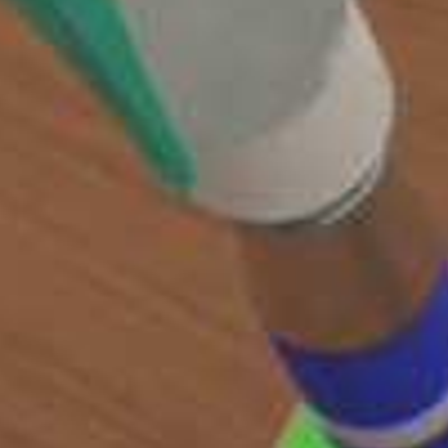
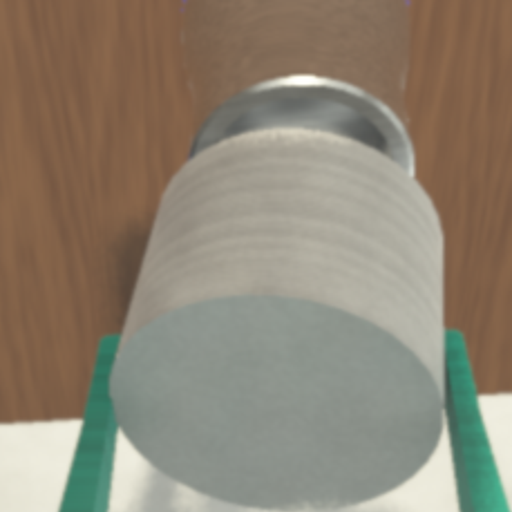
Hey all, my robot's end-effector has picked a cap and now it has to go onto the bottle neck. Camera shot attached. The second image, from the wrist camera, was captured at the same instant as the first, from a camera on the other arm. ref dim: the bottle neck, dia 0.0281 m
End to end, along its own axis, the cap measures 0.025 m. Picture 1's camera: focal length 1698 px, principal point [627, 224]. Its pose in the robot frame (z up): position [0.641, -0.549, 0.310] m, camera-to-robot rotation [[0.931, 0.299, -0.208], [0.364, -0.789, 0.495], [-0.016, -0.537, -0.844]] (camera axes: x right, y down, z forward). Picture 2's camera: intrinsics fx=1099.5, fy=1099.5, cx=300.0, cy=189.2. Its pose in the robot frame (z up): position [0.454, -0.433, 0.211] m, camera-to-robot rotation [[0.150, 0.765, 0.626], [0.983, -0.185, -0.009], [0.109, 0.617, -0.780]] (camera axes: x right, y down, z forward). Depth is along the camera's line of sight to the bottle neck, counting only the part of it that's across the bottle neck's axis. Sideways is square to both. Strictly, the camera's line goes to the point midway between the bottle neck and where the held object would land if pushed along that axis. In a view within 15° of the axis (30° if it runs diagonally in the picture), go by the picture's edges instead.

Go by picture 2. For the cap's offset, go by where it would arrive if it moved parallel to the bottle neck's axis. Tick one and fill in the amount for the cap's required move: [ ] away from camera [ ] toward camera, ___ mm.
Toward camera, 1 mm

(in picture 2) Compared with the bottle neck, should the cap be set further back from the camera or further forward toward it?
Further forward
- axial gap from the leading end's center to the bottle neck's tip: 11 mm
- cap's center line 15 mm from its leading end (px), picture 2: [285, 337]
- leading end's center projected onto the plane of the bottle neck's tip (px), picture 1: [295, 153]
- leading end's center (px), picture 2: [298, 241]
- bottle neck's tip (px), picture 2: [301, 174]
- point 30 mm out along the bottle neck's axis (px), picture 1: [240, 33]
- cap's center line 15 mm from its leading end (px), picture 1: [246, 66]

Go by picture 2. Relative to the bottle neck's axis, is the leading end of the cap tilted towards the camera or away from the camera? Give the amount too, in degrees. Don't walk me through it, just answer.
towards, 1 deg
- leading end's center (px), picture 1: [278, 114]

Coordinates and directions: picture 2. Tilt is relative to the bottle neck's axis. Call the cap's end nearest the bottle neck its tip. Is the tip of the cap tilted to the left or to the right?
The tip is tilted to the right.

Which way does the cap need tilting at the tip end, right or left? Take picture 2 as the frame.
Left
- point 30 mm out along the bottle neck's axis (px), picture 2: [307, 355]
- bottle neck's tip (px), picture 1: [291, 146]

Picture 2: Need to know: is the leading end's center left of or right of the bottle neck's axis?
left

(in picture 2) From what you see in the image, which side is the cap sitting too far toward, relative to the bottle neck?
The left
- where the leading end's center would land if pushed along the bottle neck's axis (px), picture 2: [296, 182]

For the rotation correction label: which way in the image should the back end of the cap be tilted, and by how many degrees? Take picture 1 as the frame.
Right, 5°

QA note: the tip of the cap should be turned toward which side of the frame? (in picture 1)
Left
